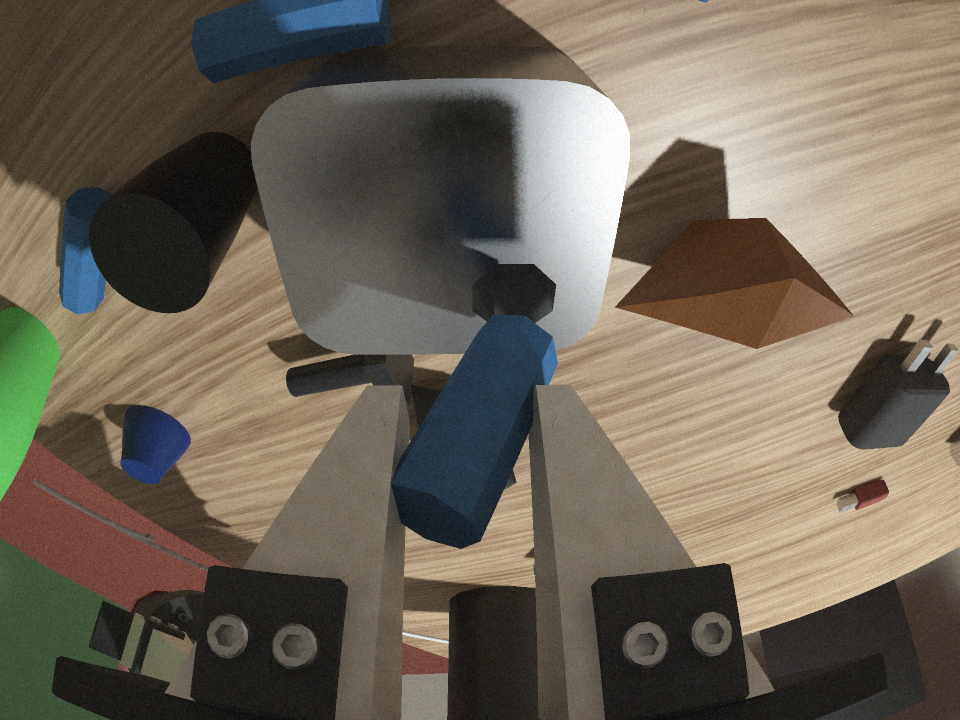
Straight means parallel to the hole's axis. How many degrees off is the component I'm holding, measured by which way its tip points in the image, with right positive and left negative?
22.9°
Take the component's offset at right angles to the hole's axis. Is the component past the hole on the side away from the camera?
Yes
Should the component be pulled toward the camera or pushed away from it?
pulled
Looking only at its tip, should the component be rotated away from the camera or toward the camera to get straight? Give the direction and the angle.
Toward the camera, 4.1°
